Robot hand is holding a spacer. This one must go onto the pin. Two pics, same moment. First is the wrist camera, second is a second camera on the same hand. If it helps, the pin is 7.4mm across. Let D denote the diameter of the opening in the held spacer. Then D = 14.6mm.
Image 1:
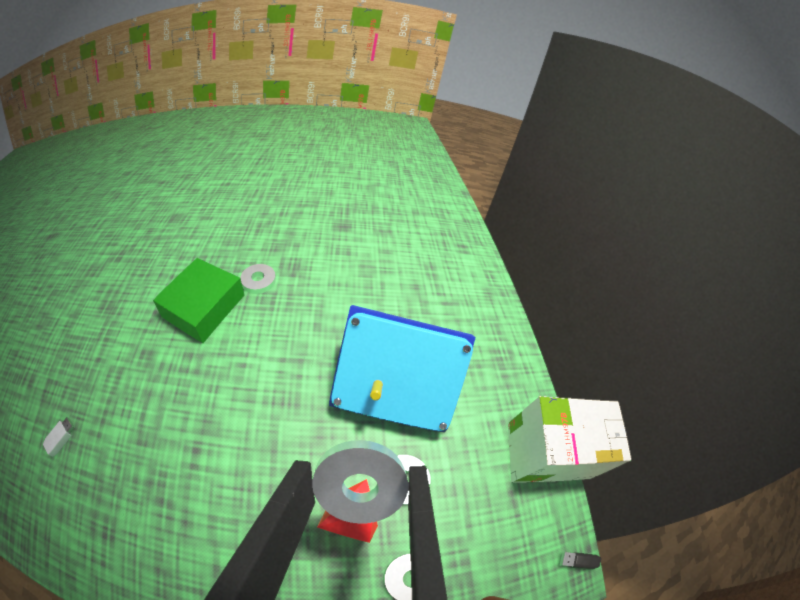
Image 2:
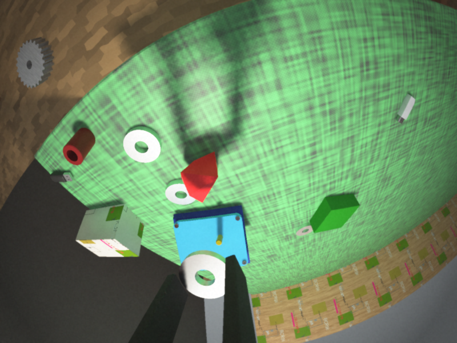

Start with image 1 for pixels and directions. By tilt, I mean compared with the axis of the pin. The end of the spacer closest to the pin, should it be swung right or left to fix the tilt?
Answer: It should be swung right.
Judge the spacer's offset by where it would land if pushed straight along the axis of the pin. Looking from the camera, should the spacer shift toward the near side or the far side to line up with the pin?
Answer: Near side
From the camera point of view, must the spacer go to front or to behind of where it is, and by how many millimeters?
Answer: To front, 5 mm
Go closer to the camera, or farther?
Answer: Closer.
